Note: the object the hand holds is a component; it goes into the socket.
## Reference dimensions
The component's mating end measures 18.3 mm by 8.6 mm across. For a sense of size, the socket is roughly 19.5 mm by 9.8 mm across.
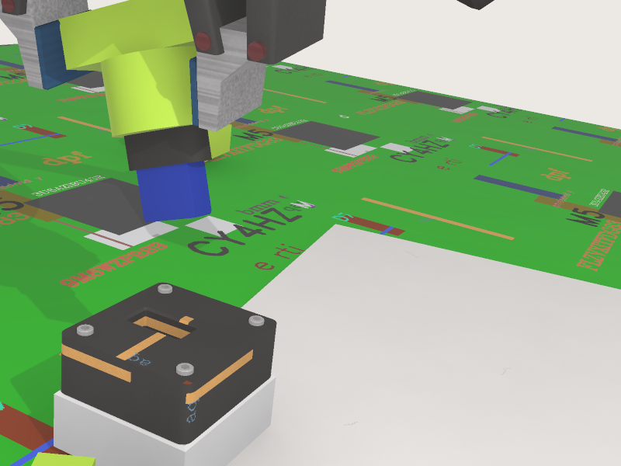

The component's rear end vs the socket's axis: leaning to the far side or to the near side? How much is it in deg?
Far side, 16°

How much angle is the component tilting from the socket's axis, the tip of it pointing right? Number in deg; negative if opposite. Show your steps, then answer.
Tip at (178, 218)
50 mm back along its center line: (151, 45)
If it were straight, that would be at (189, 44)
The difference has a component of 37.9 px left
At about 3.67 px/mm, that's 37.9 / 3.67 = 10.3 mm
Its rear end leans asin(10.3 / 50) = 12° that way, so its tip points right
So: 12

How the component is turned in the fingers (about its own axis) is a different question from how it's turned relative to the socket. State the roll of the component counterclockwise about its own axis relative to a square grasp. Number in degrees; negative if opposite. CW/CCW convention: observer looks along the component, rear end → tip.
-1

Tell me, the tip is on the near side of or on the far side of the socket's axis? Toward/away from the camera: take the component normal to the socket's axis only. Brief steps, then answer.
Tip at (178, 218), socket at (161, 322)
Gap along the axis ≈ 33.0 mm
Pushed straight in, it lands at (171, 319)
Its miss has a component of 3.3 px to the far side
Scale that way ≈ 1.51 px/mm
Offset = 3.3 / 1.51 = 2.2 mm
So: Far side
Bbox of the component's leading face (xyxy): [145, 214, 210, 222]
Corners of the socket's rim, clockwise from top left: (125, 318), (145, 307), (197, 326), (178, 338)
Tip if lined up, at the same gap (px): (167, 220)
